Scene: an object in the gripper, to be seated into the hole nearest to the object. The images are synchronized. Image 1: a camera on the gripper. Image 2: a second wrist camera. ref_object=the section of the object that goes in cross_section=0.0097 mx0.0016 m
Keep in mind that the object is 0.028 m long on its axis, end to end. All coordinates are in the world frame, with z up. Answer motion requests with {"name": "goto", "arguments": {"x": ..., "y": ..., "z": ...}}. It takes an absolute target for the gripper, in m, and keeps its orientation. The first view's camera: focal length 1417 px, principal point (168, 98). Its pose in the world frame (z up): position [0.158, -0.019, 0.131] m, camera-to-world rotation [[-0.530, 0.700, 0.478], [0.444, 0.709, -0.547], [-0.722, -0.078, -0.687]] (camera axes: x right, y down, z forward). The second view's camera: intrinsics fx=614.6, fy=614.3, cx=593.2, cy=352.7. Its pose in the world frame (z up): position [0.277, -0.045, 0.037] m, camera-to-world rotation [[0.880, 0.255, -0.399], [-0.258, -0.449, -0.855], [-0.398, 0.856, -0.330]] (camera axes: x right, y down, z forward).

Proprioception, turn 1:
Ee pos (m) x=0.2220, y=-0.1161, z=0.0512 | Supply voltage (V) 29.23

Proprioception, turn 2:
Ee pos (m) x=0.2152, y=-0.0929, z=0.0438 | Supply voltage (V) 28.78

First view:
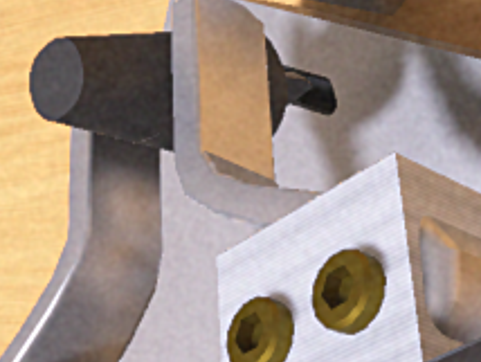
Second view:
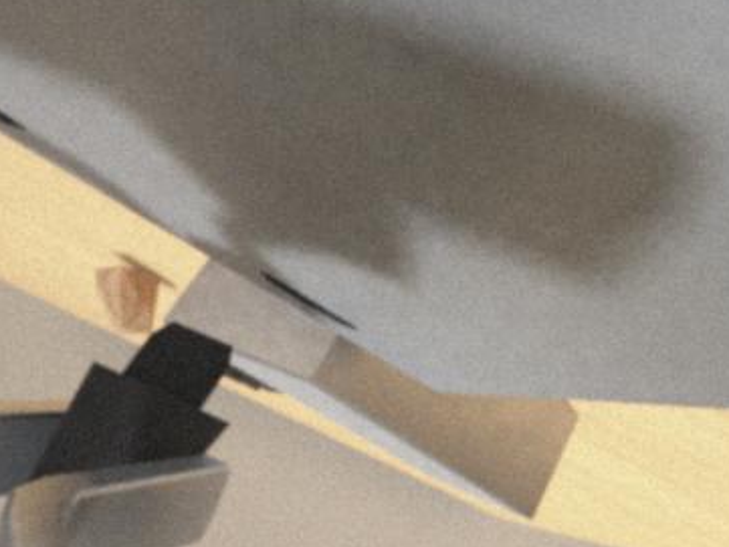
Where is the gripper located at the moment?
x=0.2152, y=-0.0929, z=0.0438
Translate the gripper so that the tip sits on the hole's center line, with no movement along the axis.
{"name": "goto", "arguments": {"x": 0.2182, "y": -0.0988, "z": 0.0438}}
